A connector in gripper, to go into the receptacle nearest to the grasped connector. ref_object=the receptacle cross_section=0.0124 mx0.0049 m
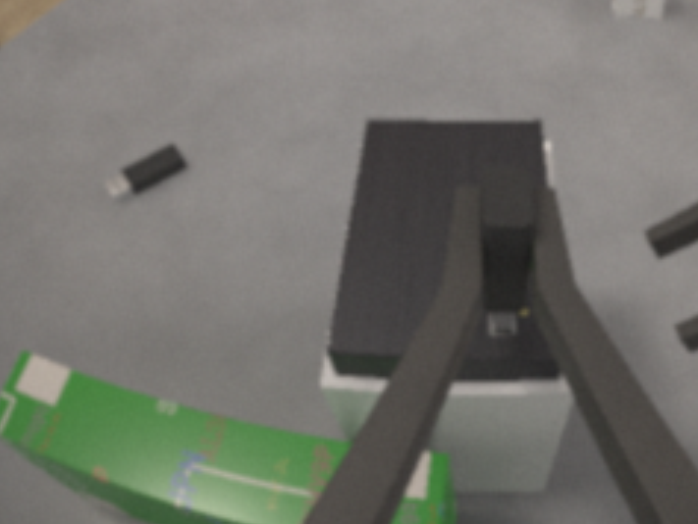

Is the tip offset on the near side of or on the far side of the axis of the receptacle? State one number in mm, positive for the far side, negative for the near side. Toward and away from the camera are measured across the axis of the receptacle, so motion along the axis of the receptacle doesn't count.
-0.1
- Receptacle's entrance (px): (502, 312)
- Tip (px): (502, 310)
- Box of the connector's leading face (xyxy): [492, 290, 512, 330]
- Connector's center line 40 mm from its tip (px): (506, 215)
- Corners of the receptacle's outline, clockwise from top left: (492, 292), (511, 292), (513, 333), (492, 333)
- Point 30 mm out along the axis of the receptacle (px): (505, 246)
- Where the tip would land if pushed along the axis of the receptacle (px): (502, 313)
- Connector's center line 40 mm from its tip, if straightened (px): (506, 215)
